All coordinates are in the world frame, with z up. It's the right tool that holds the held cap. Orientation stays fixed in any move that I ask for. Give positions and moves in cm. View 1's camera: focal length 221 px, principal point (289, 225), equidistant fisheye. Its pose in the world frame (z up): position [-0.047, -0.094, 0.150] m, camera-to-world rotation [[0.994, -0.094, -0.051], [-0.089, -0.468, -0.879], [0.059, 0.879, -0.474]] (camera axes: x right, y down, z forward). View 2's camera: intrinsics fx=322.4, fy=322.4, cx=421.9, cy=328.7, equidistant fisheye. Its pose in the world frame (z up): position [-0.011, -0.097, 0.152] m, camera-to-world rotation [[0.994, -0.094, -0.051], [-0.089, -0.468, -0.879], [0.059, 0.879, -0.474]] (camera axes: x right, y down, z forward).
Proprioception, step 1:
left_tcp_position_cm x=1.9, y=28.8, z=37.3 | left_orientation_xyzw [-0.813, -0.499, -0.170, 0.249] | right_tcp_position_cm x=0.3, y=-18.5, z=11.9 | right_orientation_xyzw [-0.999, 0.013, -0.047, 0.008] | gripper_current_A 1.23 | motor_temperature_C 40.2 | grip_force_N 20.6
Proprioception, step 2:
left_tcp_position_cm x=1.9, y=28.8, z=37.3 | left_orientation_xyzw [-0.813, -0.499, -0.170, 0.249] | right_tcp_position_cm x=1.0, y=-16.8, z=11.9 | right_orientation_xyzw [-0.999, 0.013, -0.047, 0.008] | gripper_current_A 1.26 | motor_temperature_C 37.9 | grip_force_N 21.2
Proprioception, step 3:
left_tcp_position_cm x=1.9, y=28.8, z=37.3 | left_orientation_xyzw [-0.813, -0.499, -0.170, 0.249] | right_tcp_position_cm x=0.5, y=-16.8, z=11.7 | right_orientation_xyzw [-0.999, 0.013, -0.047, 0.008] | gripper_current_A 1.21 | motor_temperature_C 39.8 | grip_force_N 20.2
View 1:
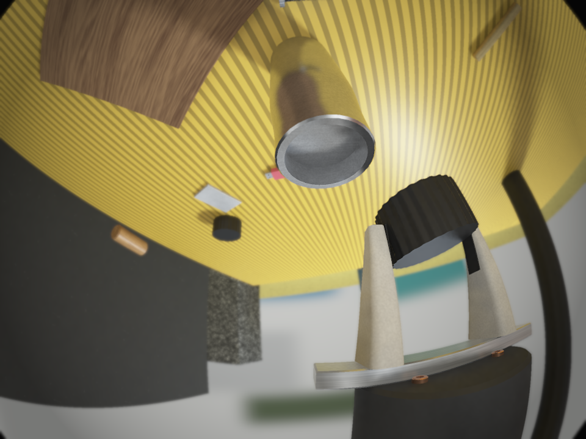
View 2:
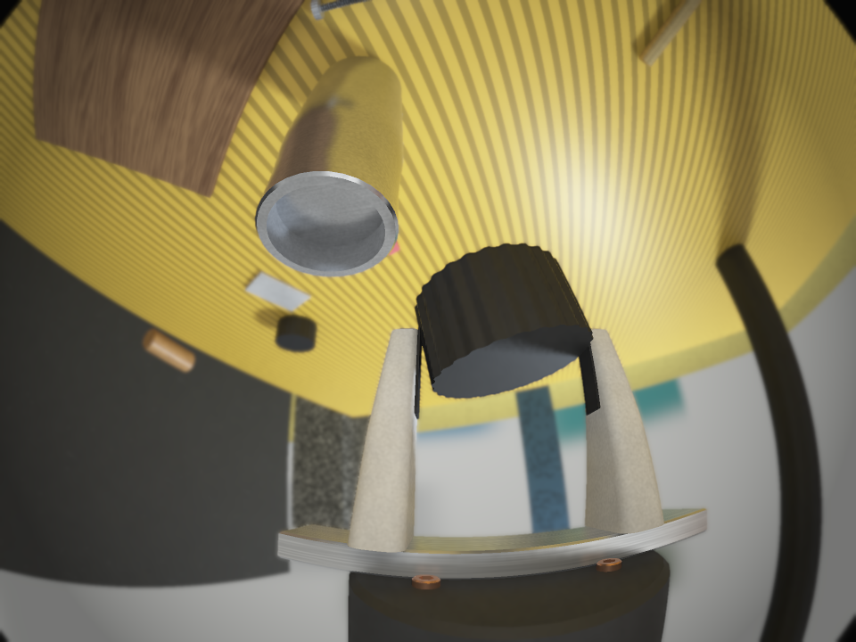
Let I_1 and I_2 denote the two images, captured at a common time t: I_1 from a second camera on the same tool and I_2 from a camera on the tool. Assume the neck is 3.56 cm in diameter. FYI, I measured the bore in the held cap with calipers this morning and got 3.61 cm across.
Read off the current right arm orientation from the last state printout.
[-0.999, 0.013, -0.047, 0.008]
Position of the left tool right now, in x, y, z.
x=1.9, y=28.8, z=37.3
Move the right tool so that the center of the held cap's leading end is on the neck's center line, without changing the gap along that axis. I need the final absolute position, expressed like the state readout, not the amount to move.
x=-3.4, y=-14.9, z=11.7
